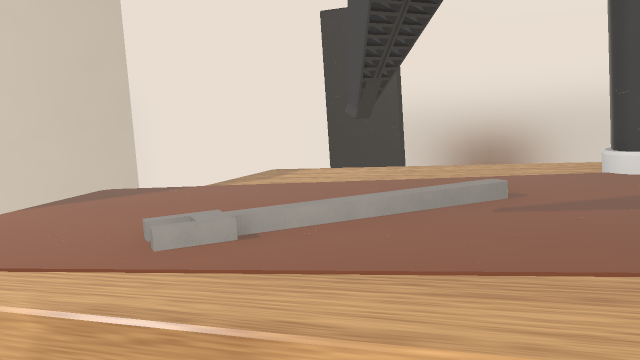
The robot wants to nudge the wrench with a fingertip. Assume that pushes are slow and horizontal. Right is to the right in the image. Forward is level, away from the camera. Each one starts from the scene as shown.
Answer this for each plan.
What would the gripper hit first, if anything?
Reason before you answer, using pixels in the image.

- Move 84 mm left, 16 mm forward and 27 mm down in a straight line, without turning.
Path of the gripper's tip: [357, 114] to [236, 162]
Height above the table: 74 mm to 47 mm
Nothing is in the way.
Answer: Nothing

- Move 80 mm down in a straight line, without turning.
Path of the gripper's tip: [357, 114] to [364, 234]
Height above the table: 74 mm to -6 mm
After 73 mm, a finger hits the table at [370, 226].
Answer: The table

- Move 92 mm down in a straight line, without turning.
Path of the gripper's tip: [357, 114] to [365, 252]
Height above the table: 74 mm to -18 mm
After 73 mm, a finger hits the table at [370, 226].
Answer: The table
